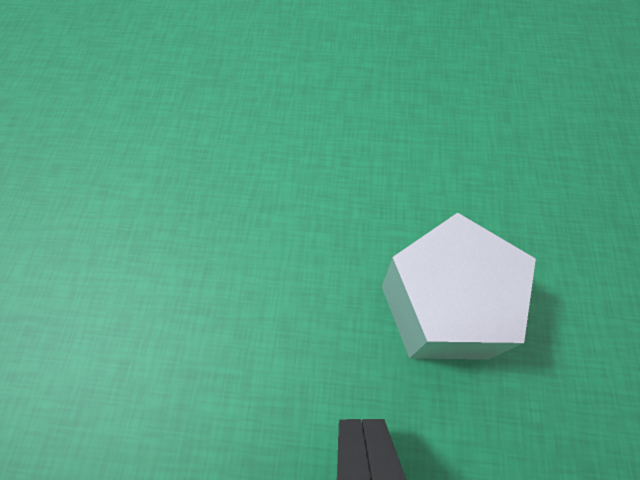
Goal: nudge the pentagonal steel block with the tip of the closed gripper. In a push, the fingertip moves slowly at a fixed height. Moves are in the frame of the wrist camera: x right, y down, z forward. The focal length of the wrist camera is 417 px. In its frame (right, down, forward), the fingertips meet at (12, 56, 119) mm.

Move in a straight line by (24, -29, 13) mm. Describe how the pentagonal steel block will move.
It slides along with almost no turn.

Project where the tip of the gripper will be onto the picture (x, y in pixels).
(433, 324)

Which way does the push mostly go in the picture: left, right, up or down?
up

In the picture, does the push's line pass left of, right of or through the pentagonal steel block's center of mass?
Through it
